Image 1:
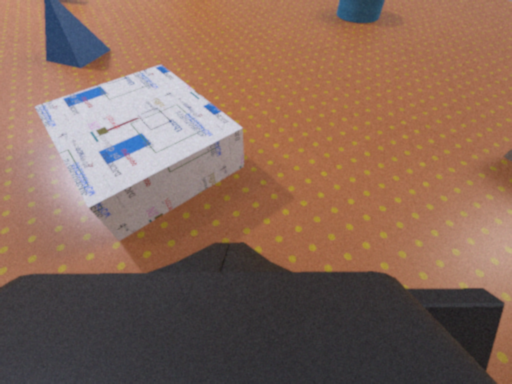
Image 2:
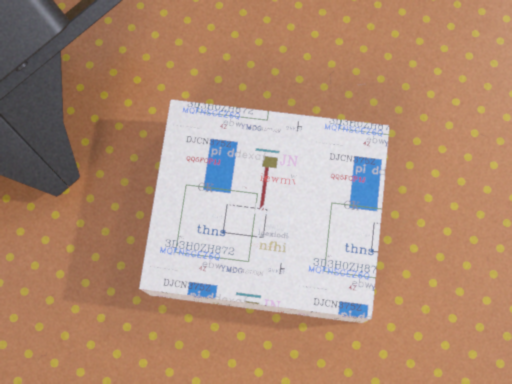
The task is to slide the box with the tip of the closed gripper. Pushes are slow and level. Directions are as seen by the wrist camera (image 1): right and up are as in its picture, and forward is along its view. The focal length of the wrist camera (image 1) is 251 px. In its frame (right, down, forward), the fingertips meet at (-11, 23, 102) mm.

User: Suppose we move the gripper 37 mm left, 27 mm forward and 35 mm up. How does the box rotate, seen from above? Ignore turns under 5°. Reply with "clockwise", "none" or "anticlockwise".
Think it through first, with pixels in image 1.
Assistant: The push goes from (229, 248) to (164, 167).
In image 1, it goes mostly up.
The center of mass is at (143, 137). Projected to the push's height, it's at (147, 145).
The push's line passes through the center of mass.
Pushing up, through the center of mass, slides it with almost no turn.
Answer: none

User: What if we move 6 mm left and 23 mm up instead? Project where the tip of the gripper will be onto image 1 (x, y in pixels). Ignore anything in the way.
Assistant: (216, 192)

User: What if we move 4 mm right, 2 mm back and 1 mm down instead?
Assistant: (238, 250)

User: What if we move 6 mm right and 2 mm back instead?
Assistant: (243, 249)

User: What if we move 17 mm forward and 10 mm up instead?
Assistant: (233, 218)
